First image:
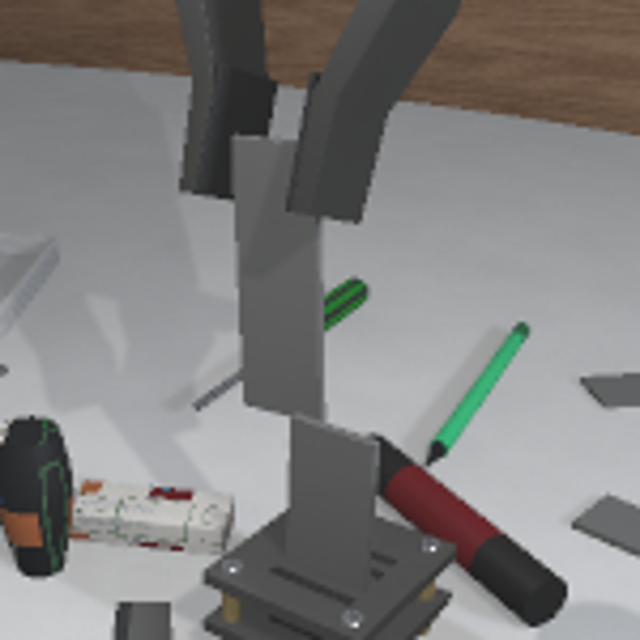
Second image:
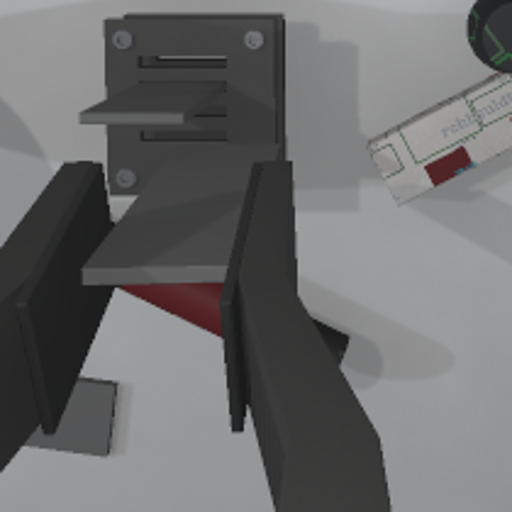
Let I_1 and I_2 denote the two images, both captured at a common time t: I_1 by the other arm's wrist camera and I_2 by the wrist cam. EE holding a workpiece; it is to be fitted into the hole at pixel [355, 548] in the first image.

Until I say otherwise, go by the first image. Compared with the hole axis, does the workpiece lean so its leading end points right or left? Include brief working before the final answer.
Leading end at (283, 413)
50 mm back along its center line: (277, 225)
If it were straight, that would be at (288, 228)
The difference has a component of 11.5 px left
At about 4.17 px/mm, that's 11.5 / 4.17 = 2.8 mm
Its rear end leans asin(2.8 / 50) = 3° that way, so its leading end points right
=> right

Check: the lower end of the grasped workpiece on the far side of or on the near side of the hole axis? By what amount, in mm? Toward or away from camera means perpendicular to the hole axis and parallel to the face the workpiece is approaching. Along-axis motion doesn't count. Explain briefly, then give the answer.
The first image: leading end at (283, 413), hole at (355, 548)
The second image: leading end at (229, 149), hole at (183, 135)
Let g be the gap along the axis, d the offset away from the first image's camera, and s the offset to the right in the first image
s ≈ -20.5 mm
In the first image it looks 33.4 mm out along the axis: 0.82 g + 0.57 d + 0.02 s = 33.4
In the second image it looks 9.5 mm across the axis (down is positive): 0.99 d - 0.14 s = 9.5
Solving: g = 36.6 mm, d = 6.7 mm
=> far side, 6.7 mm

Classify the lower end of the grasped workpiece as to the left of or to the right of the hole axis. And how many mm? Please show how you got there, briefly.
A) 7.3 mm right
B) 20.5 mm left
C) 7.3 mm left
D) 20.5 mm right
Leading end at (283, 413), hole at (355, 548)
Gap along the axis ≈ 36.5 mm
Pushed straight in, it lands at (280, 530)
Its miss has a component of 76.1 px left
Scale that way ≈ 3.71 px/mm
Offset = 76.1 / 3.71 = 20.5 mm
=> B

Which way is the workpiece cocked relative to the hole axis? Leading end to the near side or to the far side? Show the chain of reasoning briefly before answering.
If it were straight, the workpiece would be seen about 62° from end-on
It's seen about 66° from end-on
Its rear end leans 66 - 62 = 4° to the far side, so its leading end points to the near side
=> near side
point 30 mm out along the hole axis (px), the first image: (362, 451)
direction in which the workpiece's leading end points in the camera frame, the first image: [0.04, 0.92, 0.39]
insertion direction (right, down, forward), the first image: [-0.01, 0.90, 0.44]
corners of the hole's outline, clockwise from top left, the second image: (139, 129), (227, 130), (227, 141), (139, 141)
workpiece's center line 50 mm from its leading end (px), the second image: (189, 225)
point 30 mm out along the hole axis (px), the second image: (150, 164)
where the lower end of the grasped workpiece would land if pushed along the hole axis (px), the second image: (257, 117)
